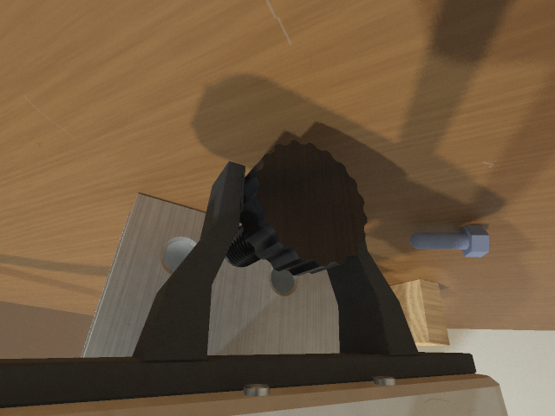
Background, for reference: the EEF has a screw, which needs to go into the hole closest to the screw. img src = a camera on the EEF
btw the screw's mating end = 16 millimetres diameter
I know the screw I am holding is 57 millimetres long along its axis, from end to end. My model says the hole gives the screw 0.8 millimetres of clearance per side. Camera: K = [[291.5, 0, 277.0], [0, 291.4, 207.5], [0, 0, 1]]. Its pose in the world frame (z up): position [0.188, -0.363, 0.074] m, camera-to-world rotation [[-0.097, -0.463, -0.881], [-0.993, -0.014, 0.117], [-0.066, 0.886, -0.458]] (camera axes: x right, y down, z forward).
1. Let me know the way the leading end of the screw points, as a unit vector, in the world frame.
[-0.82, 0.57, 0.00]
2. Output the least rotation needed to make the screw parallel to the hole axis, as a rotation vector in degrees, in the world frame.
[0, 0, -2]
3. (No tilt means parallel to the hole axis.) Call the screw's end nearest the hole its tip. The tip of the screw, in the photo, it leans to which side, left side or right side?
right
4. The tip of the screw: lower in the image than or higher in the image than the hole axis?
lower
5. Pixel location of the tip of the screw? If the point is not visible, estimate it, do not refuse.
(239, 250)
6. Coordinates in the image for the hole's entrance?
(181, 256)
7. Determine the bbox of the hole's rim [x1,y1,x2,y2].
[164, 240, 198, 272]
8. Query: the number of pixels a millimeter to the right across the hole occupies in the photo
1.9
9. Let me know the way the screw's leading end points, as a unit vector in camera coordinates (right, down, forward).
[-0.49, 0.37, 0.79]
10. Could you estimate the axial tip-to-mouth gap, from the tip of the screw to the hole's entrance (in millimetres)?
40.4 mm
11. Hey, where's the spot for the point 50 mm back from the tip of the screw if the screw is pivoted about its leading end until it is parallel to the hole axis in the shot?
(307, 209)
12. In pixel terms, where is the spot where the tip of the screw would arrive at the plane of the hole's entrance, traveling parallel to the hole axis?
(208, 268)
